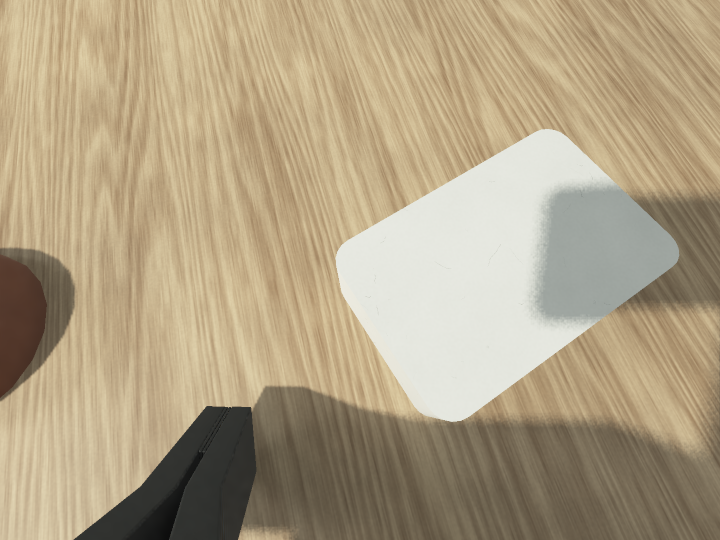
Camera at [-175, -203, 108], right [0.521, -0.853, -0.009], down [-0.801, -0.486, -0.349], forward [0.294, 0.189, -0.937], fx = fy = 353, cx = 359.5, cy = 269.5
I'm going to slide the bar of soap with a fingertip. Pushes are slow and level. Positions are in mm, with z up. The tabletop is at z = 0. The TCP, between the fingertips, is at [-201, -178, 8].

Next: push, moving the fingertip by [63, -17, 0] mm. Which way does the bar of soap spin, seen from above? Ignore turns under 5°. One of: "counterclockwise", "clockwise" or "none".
clockwise
